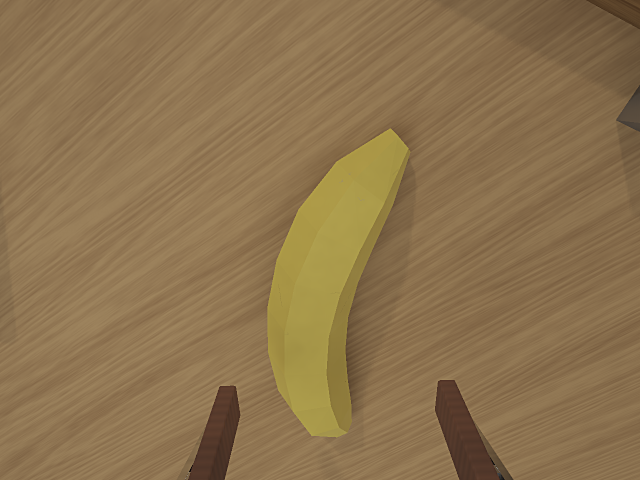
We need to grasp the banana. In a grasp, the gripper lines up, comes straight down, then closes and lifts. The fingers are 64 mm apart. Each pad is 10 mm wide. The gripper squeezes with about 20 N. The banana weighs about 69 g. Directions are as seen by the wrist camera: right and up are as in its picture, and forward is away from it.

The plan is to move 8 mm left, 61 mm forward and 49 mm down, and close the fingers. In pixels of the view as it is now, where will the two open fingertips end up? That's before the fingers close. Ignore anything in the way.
(248, 447) and (379, 444)

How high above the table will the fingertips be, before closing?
10 mm

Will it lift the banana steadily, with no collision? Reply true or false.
false

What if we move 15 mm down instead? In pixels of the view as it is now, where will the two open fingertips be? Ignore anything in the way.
(238, 446) and (435, 441)

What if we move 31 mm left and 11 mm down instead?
(144, 434) and (341, 429)

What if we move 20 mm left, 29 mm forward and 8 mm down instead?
(204, 388) and (363, 384)

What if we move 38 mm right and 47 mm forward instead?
(344, 355) and (487, 351)
